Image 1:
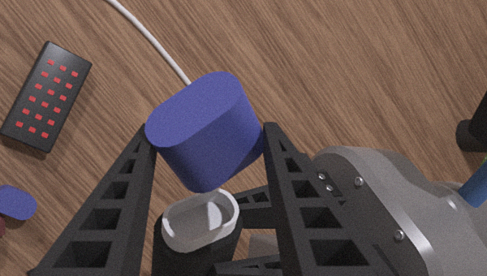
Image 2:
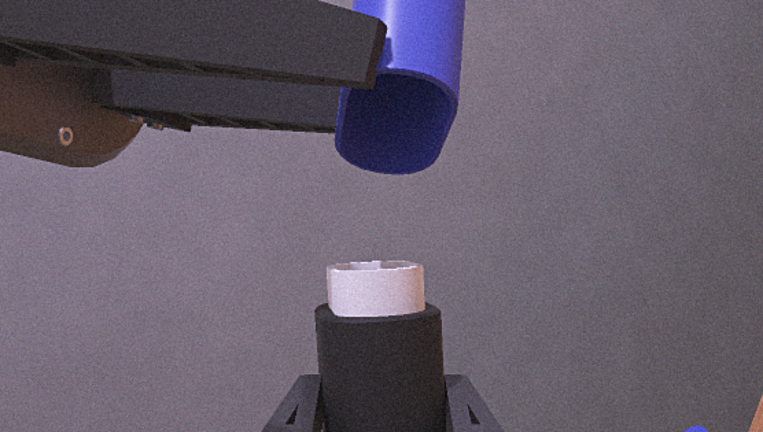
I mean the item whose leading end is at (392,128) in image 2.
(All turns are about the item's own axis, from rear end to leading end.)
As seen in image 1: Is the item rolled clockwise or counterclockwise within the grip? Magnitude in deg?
28° counterclockwise
